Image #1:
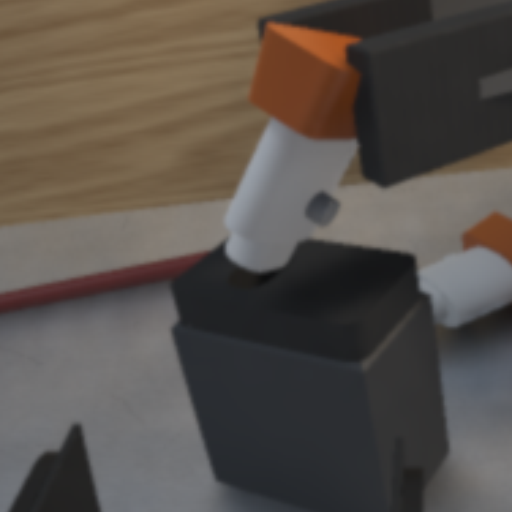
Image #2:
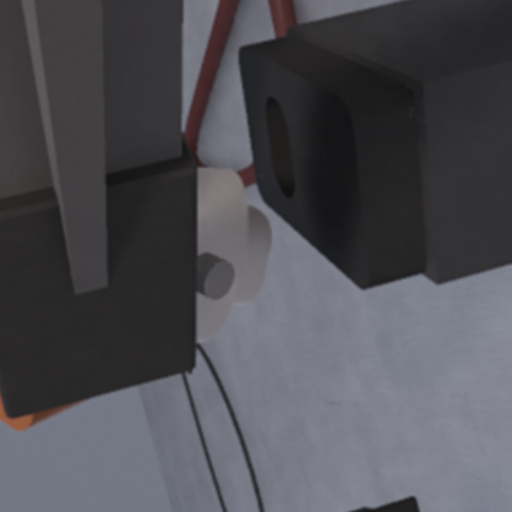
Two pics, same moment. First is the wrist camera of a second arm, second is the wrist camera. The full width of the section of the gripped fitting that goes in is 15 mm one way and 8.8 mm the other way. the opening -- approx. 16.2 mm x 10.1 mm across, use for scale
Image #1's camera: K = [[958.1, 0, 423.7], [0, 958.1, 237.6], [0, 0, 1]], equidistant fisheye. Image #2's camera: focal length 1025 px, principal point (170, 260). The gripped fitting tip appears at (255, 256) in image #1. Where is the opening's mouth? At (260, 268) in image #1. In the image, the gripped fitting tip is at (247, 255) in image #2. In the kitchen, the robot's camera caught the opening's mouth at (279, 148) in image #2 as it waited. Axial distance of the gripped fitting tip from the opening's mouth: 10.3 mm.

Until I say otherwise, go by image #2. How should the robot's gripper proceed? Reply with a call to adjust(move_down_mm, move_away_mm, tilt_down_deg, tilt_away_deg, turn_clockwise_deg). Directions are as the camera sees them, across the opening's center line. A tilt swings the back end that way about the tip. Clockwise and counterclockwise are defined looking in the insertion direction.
adjust(-14.4, 4.3, 10, 33, -1)

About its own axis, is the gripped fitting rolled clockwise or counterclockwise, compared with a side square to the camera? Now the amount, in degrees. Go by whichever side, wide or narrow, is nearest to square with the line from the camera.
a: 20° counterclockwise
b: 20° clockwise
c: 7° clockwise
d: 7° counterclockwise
b

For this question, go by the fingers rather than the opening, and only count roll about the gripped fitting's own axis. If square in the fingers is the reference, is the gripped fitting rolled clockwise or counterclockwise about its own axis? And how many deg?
Counterclockwise, 31°
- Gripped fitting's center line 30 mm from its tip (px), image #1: (326, 111)
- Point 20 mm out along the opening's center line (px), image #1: (242, 177)
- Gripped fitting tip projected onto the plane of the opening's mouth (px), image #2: (311, 237)
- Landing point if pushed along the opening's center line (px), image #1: (266, 304)
